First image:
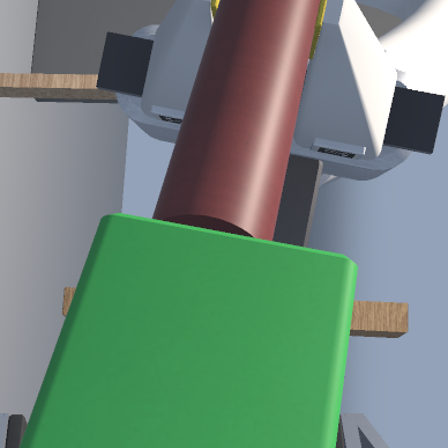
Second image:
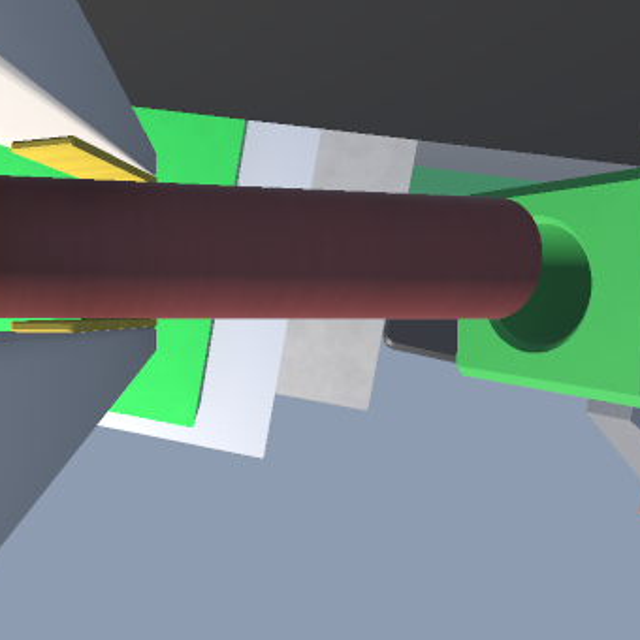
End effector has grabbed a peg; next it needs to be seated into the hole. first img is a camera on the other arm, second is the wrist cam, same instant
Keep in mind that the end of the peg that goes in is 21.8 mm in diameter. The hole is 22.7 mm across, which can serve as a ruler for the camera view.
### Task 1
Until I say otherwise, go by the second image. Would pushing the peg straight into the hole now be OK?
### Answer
No. Shift the peg 4.6 mm down in the image and 1.2 mm farther from the camera. Then push it straight in.
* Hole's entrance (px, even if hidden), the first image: [221, 300]
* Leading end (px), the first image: [206, 253]
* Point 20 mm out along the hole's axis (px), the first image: [242, 208]
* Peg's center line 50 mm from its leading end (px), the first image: [254, 63]
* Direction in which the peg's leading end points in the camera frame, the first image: [-0.23, 0.80, -0.56]
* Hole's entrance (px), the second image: [531, 284]
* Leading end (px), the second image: [493, 258]
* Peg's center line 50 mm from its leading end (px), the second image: [234, 252]
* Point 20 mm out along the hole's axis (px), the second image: [437, 283]
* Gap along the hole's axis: 9.7 mm
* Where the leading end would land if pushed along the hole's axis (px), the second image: [538, 259]
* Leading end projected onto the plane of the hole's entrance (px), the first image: [194, 299]
